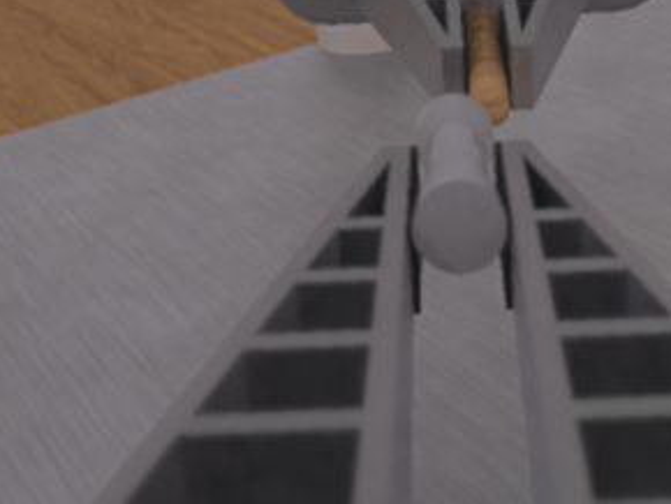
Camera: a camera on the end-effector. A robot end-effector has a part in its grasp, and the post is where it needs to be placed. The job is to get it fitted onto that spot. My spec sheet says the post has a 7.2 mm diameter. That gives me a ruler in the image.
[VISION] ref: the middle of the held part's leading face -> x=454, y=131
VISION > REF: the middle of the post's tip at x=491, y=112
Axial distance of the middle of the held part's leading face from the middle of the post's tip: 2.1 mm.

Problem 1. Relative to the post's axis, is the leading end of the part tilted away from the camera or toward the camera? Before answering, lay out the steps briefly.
If it were straight, the part would be seen about 22° from end-on
It's seen about 10° from end-on
Its rear end leans 22 - 10 = 12° toward the camera, so its leading end points away from the camera
Answer: away
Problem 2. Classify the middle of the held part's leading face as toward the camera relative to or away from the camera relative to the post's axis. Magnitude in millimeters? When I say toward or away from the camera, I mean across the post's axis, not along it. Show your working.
Leading end at x=454, y=131, post at x=491, y=112
Gap along the axis ≈ 2.1 mm
Pushed straight on, it lands at x=453, y=126
Its miss has a component of 11.7 px away from the camera
Scale that way ≈ 4.95 px/mm
Offset = 11.7 / 4.95 = 2.4 mm
Answer: away, 2.4 mm
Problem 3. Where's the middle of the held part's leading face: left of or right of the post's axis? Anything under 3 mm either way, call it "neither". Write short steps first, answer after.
Leading end at x=454, y=131, post at x=491, y=112
Gap along the axis ≈ 2.1 mm
Pushed straight on, it lands at x=453, y=126
Its miss has a component of 38.6 px left
Scale that way ≈ 5.3 px/mm
Offset = 38.6 / 5.3 = 7.3 mm
Answer: left
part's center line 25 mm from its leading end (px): x=455, y=156
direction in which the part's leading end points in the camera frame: [0.01, -0.04, 1.00]
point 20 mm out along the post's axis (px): x=496, y=154
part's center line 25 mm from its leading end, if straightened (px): x=456, y=188
